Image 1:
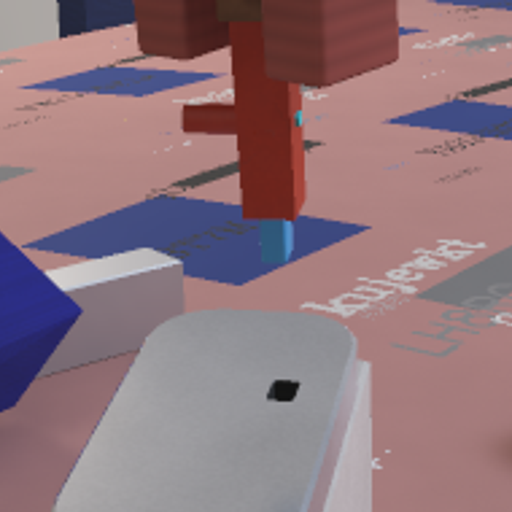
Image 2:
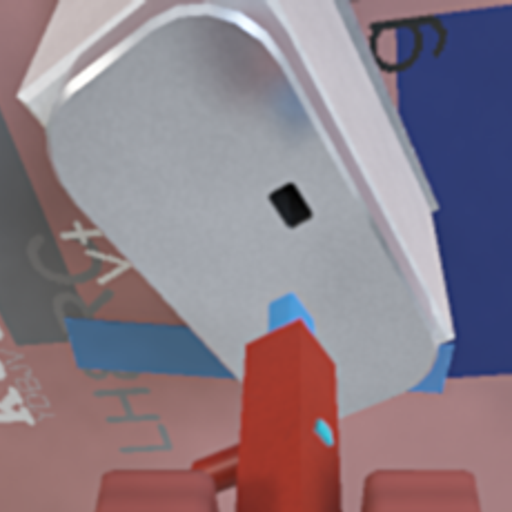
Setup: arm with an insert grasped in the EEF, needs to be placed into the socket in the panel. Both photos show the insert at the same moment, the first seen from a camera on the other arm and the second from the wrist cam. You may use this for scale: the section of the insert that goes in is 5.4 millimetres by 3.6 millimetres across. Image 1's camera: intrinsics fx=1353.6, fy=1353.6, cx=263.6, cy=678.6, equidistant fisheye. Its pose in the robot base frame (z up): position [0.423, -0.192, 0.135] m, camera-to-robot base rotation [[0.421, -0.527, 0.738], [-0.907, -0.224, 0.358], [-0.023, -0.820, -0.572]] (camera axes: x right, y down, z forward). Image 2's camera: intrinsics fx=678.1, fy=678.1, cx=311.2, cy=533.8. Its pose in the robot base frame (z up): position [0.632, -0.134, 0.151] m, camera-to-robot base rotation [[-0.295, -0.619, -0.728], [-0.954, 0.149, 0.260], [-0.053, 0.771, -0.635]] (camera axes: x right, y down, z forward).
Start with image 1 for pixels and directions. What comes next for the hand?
It's lined up and straight, so guide it straight in.
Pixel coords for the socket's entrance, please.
(283, 390)
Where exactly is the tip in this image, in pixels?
(277, 255)
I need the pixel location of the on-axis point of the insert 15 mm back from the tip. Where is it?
(271, 156)
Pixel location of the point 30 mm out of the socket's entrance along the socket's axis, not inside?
(273, 204)
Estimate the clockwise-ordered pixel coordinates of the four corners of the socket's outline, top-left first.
(274, 380), (299, 381), (292, 401), (266, 399)
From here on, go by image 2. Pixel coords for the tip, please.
(291, 312)
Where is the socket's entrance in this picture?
(291, 206)
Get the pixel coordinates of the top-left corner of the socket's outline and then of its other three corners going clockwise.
(267, 195), (292, 181), (313, 216), (290, 229)
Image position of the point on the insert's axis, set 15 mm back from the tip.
(291, 404)
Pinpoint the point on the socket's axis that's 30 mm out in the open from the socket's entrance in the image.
(290, 358)
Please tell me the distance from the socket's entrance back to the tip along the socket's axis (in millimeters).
22.2 mm
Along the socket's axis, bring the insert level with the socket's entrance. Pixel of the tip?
(291, 205)
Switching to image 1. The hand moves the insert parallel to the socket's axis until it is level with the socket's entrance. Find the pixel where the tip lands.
(284, 390)
